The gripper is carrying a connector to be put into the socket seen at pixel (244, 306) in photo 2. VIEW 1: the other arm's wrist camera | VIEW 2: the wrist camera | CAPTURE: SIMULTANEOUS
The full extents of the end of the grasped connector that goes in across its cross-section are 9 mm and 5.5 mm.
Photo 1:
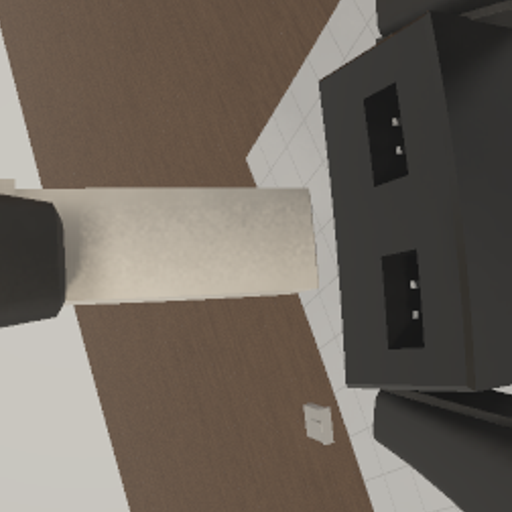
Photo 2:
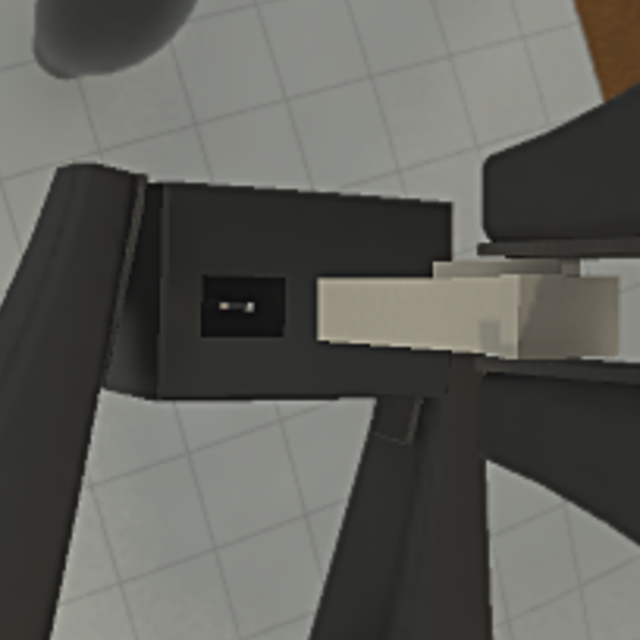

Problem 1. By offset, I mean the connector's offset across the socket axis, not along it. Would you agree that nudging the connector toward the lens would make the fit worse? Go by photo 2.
No

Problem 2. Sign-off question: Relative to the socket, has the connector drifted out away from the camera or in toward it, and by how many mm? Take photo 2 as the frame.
Out away from the camera, 6.0 mm
